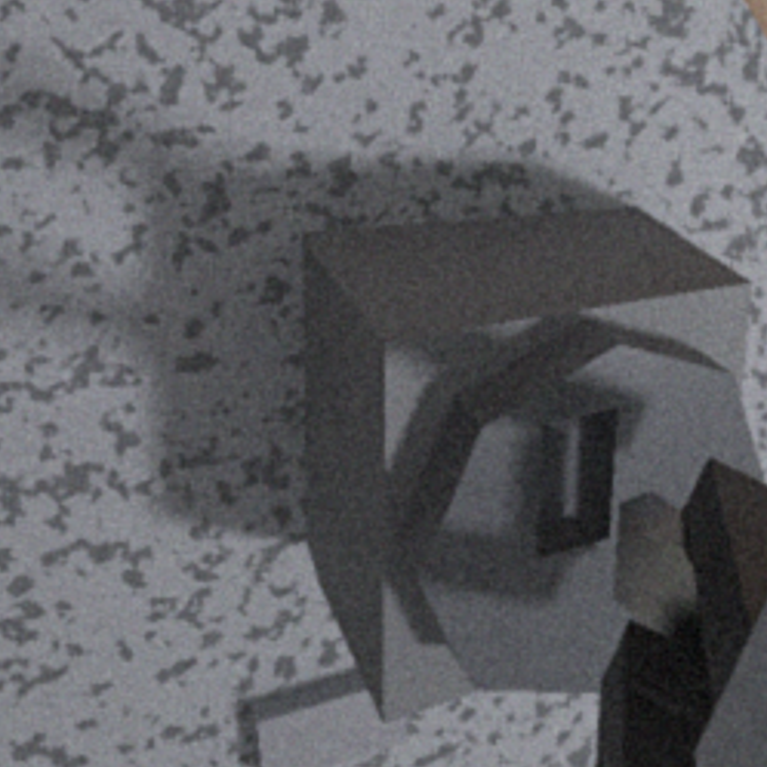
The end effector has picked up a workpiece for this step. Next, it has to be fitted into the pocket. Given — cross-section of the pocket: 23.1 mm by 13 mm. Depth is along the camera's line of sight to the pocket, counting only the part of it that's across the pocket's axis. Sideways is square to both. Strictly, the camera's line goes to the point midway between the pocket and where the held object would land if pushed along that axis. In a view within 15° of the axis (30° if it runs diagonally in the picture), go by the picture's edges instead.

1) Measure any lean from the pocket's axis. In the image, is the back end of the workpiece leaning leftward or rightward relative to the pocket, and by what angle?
Rightward, 8°

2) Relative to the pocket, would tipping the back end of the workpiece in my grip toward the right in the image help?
No

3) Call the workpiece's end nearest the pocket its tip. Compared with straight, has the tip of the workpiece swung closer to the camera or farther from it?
closer

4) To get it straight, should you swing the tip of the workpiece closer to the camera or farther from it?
farther

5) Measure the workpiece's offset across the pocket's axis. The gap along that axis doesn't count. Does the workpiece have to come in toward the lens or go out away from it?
in

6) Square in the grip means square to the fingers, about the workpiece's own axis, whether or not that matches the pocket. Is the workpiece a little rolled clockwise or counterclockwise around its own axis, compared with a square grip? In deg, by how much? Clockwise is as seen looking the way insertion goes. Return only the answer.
counterclockwise, 25°

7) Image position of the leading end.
(631, 543)

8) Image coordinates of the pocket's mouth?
(577, 483)

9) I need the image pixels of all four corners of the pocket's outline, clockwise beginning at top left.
(542, 424), (618, 407), (609, 538), (536, 559)

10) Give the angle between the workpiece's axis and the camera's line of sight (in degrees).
52°

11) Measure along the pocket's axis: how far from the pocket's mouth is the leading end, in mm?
8.6 mm

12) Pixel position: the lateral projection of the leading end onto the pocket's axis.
(604, 512)
